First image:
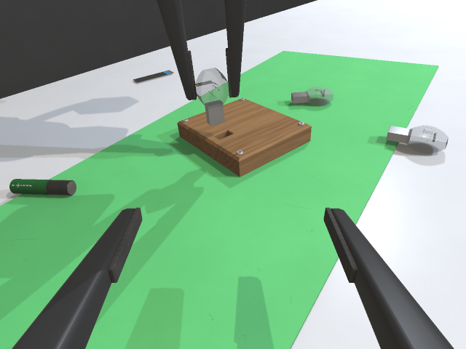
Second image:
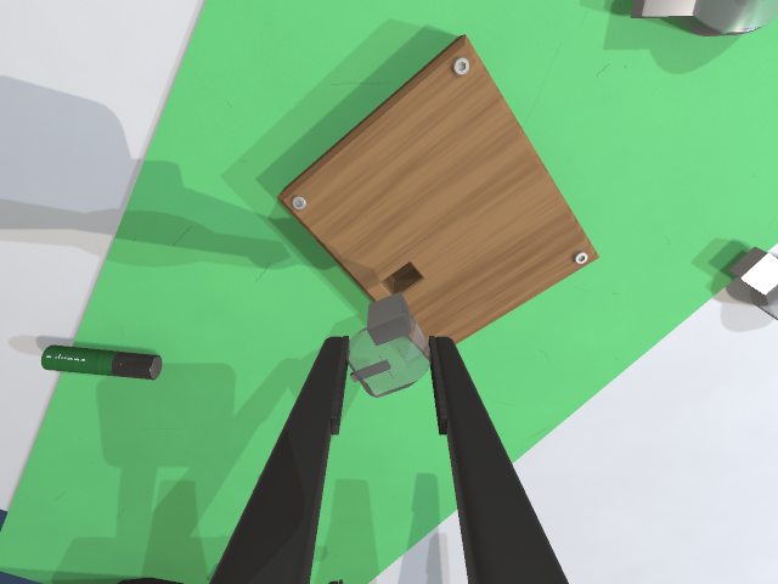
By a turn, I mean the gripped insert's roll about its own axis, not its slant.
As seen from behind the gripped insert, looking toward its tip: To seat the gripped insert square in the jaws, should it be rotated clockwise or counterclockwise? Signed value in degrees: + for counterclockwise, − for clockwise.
-25
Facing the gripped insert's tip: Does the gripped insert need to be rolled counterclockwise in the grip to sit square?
Yes
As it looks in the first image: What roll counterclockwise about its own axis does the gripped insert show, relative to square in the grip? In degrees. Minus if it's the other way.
+25
